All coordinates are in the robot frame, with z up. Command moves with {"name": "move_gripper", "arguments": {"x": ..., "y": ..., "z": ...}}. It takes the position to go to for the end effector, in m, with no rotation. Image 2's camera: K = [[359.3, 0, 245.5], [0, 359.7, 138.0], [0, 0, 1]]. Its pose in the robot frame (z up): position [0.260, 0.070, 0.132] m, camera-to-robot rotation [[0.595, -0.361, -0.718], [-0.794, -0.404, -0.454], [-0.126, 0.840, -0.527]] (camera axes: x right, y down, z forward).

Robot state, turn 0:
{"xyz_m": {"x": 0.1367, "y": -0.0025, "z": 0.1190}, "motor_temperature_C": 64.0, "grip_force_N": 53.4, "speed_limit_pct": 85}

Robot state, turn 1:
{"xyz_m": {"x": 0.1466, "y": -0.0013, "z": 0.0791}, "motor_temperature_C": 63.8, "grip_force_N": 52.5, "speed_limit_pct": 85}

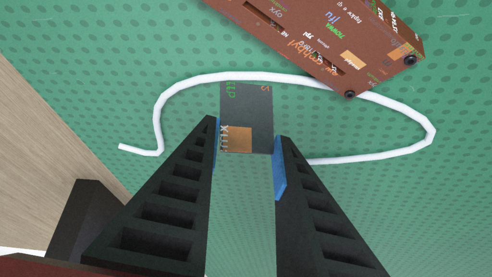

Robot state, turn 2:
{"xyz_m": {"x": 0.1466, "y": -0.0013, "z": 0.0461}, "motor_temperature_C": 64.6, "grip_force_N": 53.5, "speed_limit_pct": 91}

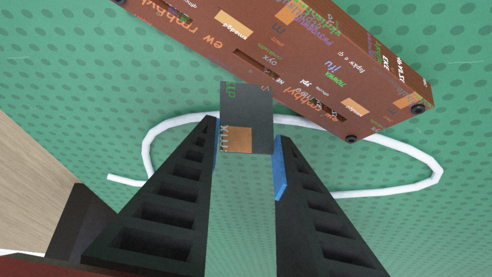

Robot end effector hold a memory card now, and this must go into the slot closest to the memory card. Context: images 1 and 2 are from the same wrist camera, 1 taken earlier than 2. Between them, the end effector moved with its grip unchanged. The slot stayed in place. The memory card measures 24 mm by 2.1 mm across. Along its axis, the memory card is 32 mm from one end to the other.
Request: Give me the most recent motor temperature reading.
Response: 64.6 C
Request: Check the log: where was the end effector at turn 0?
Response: {"x": 0.1367, "y": -0.0025, "z": 0.1190}
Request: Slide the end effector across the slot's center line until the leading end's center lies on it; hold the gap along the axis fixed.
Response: {"name": "move_gripper", "arguments": {"x": 0.1508, "y": -0.0027, "z": 0.0461}}
